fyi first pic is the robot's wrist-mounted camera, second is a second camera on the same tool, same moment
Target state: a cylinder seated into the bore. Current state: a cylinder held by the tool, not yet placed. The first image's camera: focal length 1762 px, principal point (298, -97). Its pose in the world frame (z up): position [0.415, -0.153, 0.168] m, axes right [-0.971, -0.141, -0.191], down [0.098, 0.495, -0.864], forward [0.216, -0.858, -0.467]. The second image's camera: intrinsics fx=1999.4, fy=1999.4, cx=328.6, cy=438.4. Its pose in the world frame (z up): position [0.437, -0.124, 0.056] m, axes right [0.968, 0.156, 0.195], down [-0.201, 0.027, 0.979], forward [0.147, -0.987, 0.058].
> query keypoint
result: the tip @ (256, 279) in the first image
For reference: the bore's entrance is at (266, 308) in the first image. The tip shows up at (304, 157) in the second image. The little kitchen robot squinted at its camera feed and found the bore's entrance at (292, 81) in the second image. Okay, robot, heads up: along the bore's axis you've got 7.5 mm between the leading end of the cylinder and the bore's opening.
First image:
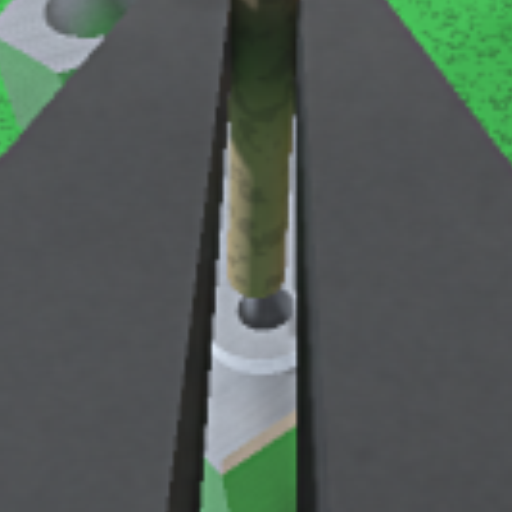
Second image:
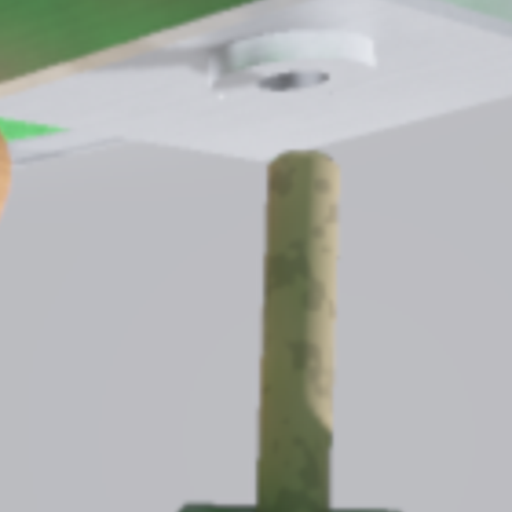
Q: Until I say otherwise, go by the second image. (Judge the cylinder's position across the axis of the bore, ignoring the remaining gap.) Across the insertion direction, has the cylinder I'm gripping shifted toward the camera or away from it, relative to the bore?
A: It has shifted toward the camera.
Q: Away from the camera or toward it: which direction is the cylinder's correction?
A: Away from the camera.
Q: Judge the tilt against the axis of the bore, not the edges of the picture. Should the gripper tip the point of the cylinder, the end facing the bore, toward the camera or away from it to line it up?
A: Toward the camera
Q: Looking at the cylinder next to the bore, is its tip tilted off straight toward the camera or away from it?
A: Its tip is tilted off away from the camera.
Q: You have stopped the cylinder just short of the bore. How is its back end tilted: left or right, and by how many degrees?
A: Left, 8°
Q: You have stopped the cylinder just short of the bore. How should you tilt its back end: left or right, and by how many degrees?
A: Right, 8°
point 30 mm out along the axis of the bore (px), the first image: (233, 115)
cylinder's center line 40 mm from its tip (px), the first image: (264, 30)
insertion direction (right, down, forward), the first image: [0.10, 0.81, 0.58]
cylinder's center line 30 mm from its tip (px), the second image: (293, 493)
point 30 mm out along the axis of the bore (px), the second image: (329, 412)
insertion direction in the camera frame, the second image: [-0.11, -0.99, 0.06]
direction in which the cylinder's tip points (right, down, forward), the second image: [0.03, -0.98, 0.18]
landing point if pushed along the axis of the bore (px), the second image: (294, 74)
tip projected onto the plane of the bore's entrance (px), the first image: (264, 324)
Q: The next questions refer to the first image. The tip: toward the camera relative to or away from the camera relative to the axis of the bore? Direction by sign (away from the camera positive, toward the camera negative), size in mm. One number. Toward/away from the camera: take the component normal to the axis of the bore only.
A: -2.4
